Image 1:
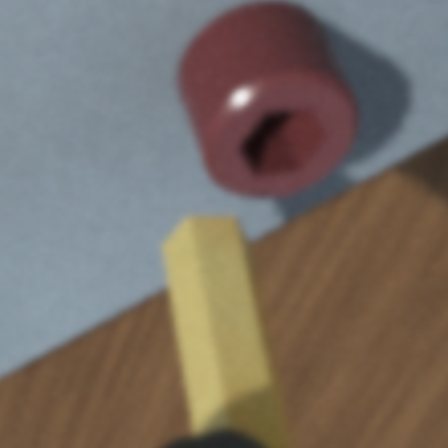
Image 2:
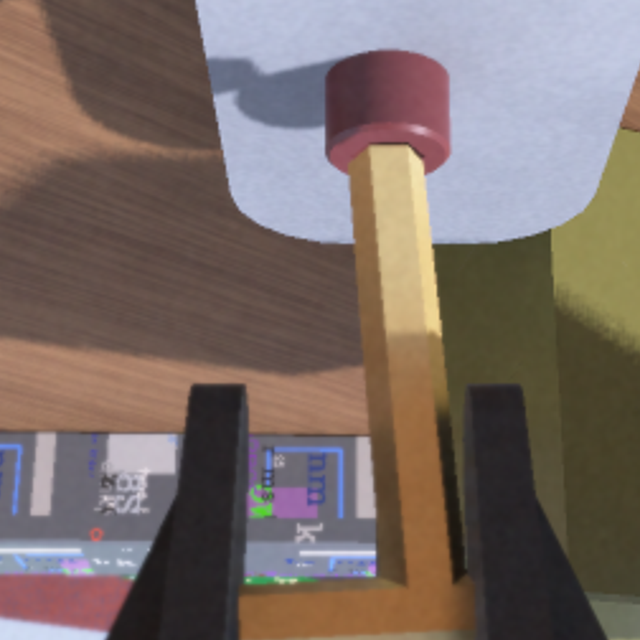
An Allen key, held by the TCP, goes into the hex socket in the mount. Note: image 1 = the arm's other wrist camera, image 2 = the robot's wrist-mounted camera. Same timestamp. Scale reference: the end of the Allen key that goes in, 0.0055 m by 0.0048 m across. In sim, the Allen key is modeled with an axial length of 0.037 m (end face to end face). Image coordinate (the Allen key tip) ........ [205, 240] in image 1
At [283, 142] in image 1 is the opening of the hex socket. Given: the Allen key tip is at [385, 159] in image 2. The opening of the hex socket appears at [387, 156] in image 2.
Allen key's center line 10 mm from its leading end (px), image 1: [230, 367]
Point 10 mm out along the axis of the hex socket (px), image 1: [331, 264]
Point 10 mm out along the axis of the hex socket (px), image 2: [388, 275]
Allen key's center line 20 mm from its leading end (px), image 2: [408, 413]
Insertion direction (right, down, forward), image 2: [0.00, -0.93, 0.38]
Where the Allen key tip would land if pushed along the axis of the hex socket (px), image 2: [384, 116]
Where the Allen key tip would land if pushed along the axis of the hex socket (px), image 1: [191, 198]
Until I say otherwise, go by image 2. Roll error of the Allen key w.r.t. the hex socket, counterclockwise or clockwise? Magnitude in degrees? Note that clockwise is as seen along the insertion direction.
4° clockwise
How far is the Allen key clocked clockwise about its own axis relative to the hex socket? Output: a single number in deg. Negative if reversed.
+4
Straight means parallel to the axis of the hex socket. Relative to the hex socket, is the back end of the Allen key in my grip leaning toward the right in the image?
Yes
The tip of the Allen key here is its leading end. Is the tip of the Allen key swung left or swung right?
It's swung left.
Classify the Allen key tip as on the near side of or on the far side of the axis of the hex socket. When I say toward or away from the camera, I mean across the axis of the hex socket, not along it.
Near side
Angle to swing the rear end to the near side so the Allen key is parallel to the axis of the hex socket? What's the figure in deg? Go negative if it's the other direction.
-5
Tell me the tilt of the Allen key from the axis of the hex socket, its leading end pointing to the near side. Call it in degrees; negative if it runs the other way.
-5
